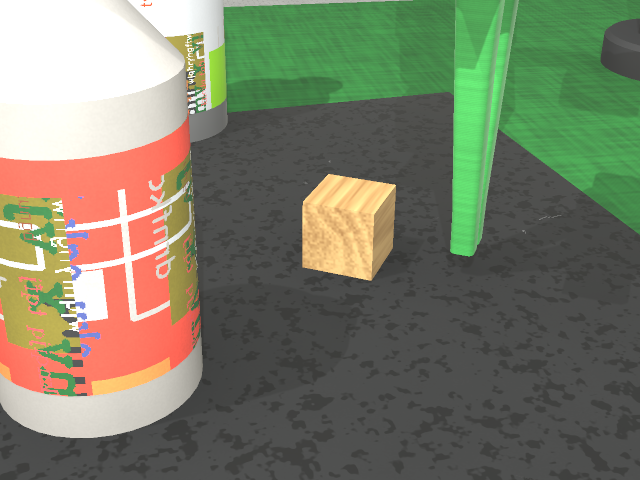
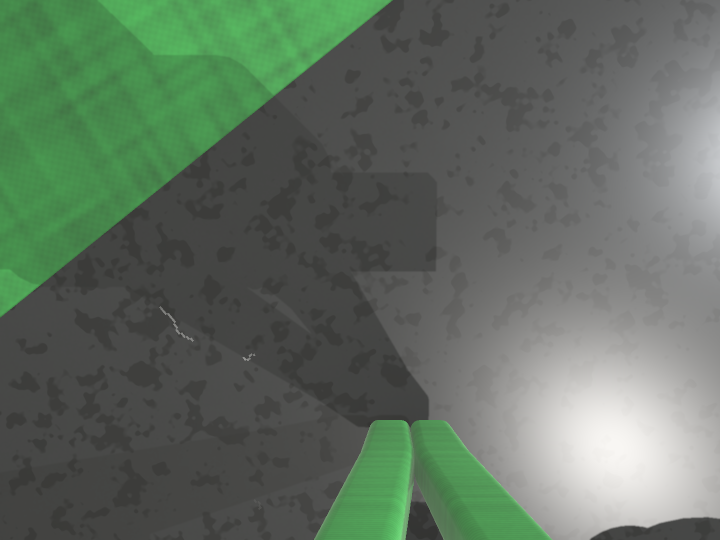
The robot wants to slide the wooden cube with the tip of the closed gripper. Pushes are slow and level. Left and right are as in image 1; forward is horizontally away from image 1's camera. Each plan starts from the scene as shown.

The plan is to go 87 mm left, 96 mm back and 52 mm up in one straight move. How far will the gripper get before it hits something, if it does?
All the way

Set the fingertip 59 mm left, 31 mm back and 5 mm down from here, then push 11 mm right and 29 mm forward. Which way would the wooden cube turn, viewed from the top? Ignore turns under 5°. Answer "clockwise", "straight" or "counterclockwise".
straight

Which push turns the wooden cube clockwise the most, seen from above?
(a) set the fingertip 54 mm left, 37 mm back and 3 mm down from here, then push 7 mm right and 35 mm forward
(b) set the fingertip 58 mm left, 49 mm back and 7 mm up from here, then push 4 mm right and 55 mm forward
(b)

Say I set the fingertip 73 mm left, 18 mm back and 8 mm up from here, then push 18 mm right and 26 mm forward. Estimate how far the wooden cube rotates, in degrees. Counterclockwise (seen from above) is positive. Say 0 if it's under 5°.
-47

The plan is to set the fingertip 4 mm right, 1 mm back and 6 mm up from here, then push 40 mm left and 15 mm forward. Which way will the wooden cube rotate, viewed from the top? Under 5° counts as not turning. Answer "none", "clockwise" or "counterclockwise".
counterclockwise

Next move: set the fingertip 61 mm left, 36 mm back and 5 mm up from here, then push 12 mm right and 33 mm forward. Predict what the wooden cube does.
It slides along with almost no turn.
